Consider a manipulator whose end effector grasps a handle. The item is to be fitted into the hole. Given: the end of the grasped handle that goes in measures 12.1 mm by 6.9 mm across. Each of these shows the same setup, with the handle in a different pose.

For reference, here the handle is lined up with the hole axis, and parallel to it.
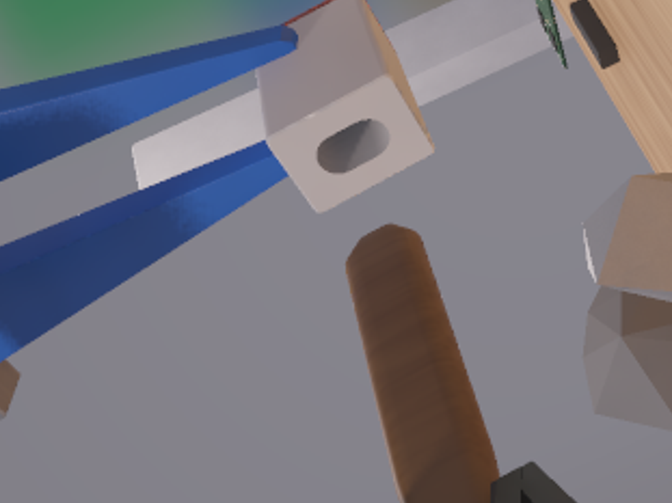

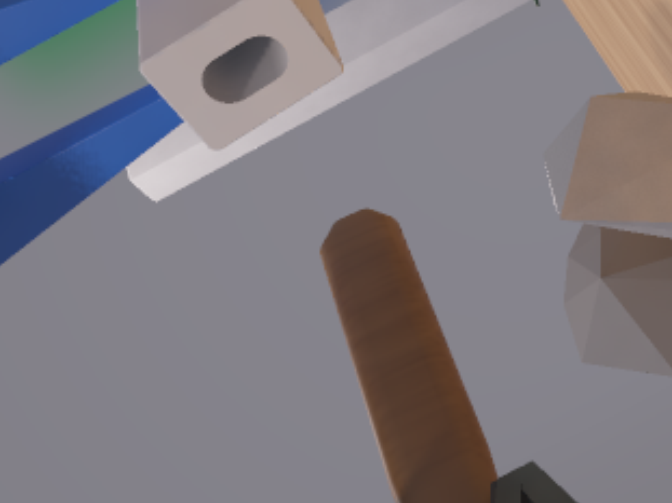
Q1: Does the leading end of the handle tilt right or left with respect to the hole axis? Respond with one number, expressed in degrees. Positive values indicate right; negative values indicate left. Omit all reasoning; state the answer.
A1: -1
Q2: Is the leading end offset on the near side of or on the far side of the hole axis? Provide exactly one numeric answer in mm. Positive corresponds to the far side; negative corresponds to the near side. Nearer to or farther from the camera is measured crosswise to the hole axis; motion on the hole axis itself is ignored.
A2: 21.2
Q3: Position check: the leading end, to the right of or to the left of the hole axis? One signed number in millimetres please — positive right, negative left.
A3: 9.3
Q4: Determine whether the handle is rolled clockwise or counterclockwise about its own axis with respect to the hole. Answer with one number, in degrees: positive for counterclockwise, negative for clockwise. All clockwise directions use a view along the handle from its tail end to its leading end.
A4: -10
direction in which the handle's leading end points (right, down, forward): [-0.33, -0.53, 0.78]
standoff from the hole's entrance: 14.9 mm

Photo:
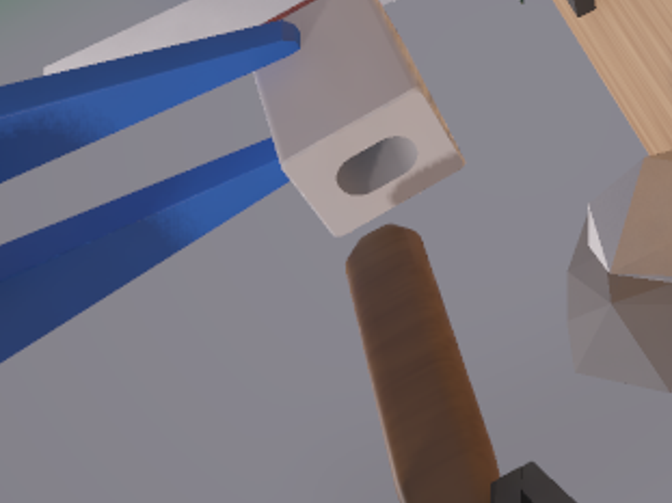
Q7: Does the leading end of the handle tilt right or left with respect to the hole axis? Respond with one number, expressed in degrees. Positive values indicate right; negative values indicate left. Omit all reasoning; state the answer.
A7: 3
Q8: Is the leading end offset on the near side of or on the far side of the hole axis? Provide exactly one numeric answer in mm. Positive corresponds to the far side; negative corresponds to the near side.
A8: 6.7
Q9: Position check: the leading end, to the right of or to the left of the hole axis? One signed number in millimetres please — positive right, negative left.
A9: -3.7
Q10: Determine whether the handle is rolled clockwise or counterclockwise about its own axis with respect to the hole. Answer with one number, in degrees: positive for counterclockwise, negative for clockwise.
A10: 0
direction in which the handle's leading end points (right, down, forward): [-0.27, -0.48, 0.84]
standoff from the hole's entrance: 8.2 mm

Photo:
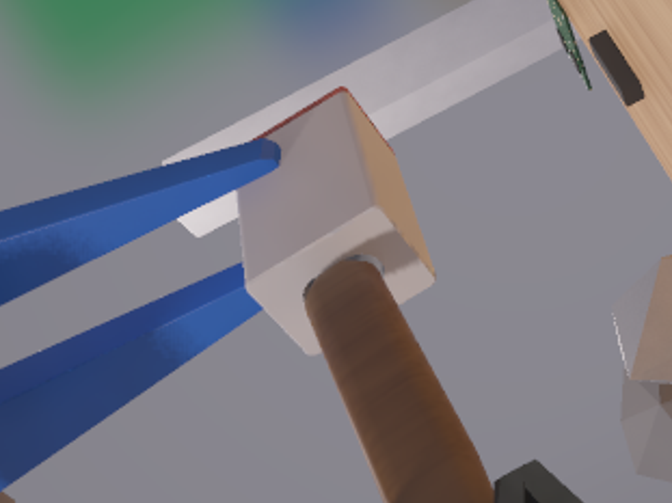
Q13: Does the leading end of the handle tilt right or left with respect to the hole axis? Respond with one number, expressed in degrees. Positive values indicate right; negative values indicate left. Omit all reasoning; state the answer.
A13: -7
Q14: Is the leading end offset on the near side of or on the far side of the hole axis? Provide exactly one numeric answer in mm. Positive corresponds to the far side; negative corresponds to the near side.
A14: -2.3
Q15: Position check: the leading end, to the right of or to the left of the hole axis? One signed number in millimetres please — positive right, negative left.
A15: -0.9
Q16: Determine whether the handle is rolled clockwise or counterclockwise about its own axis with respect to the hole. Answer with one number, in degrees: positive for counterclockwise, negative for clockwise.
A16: -4
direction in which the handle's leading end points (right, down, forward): [-0.39, -0.38, 0.84]
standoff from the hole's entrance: 0.7 mm

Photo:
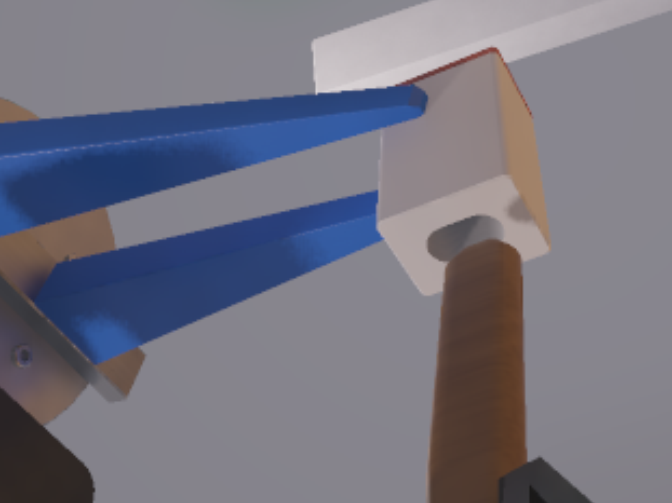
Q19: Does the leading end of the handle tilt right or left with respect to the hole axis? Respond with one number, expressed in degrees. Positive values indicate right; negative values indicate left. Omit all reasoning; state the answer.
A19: 3
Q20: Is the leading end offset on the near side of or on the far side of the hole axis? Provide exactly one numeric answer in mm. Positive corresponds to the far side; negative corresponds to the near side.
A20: -4.5
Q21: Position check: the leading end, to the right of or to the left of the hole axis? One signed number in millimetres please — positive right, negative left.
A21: 2.7
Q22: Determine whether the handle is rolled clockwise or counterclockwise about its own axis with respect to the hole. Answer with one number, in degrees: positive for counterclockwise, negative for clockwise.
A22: 0
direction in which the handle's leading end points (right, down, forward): [-0.01, -0.42, 0.91]
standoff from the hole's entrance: 8.5 mm
